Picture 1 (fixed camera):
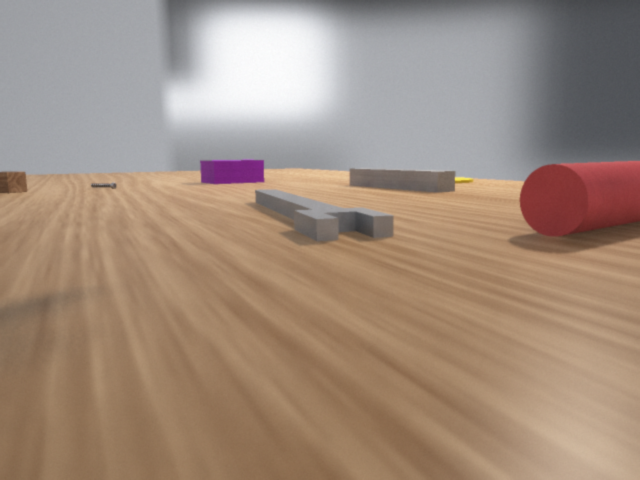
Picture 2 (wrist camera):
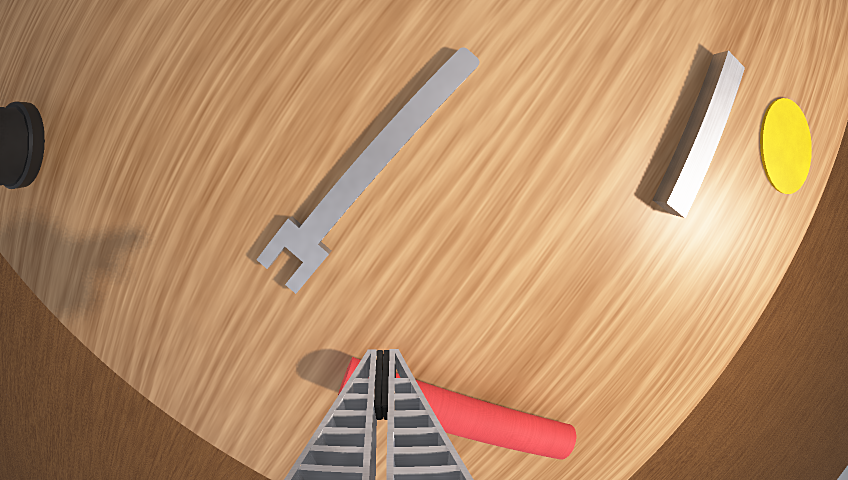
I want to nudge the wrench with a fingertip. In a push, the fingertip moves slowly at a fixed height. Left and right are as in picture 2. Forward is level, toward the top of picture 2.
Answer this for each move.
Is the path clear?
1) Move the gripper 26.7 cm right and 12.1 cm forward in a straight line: Yes
